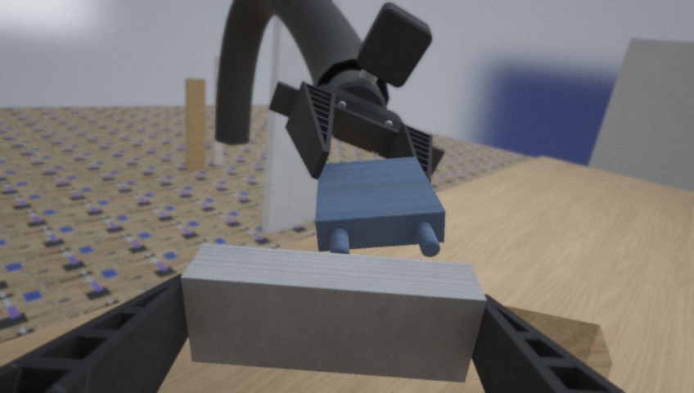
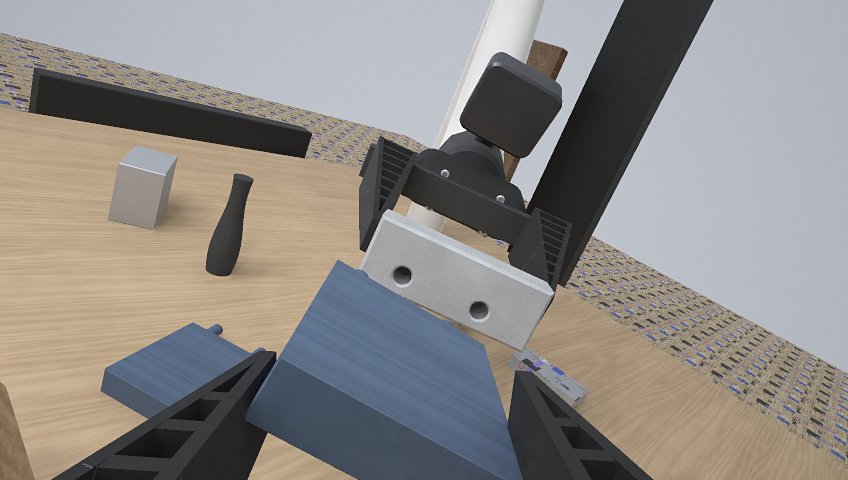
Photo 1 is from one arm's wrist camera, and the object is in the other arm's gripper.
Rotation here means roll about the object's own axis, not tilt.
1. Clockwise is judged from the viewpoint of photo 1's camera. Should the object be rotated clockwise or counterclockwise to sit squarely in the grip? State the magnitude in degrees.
clockwise, 27°
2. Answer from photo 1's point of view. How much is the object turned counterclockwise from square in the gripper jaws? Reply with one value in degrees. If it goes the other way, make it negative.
27
